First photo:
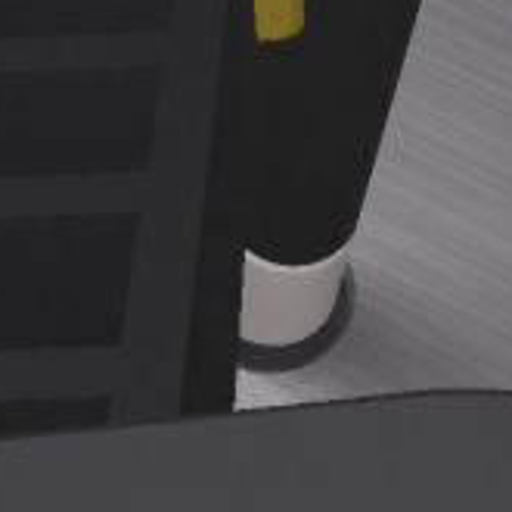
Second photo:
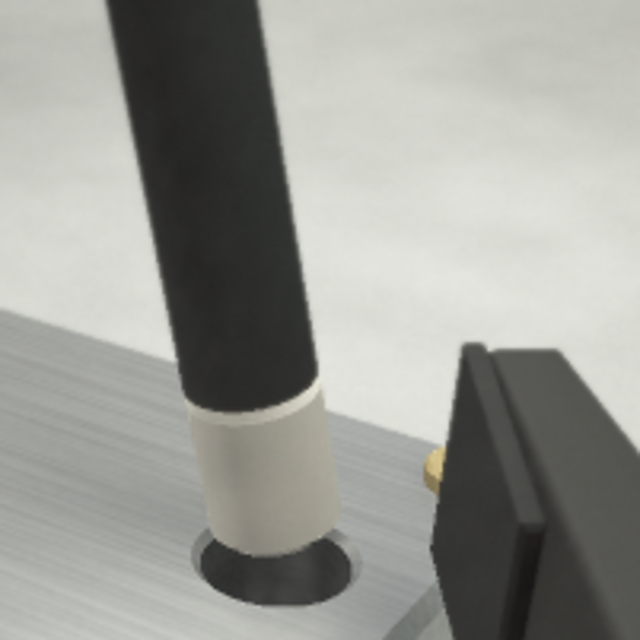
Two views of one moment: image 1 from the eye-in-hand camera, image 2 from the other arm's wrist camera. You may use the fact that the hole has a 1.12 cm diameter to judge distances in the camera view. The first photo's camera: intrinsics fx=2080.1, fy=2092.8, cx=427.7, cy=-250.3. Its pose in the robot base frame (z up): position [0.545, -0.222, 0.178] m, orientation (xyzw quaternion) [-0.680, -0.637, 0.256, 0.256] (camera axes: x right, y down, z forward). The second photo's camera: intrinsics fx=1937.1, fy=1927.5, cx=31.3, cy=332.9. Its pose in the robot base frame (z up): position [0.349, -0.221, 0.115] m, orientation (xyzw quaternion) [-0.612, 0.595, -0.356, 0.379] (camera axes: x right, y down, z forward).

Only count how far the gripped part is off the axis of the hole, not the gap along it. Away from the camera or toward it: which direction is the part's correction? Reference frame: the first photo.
Away from the camera.
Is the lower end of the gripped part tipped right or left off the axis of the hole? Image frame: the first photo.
left
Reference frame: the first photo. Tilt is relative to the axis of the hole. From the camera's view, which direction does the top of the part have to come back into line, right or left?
Left
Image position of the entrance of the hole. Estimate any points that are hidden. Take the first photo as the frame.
[272, 295]
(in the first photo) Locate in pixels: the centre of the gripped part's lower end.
[270, 289]
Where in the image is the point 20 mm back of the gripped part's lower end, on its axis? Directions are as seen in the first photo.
[304, 147]
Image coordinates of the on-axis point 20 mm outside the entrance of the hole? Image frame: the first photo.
[250, 153]
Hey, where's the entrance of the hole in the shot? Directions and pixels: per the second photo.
[276, 558]
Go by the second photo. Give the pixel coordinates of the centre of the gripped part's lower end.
[277, 526]
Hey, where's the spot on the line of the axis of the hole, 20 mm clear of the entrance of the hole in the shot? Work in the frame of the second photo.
[288, 317]
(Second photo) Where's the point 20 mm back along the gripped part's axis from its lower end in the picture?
[233, 286]
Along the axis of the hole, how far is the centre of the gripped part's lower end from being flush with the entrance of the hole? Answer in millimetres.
2.3 mm
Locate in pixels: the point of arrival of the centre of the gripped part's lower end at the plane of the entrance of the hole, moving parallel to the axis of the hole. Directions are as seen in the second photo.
[275, 552]
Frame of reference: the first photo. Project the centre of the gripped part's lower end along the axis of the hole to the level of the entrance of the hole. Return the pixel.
[272, 304]
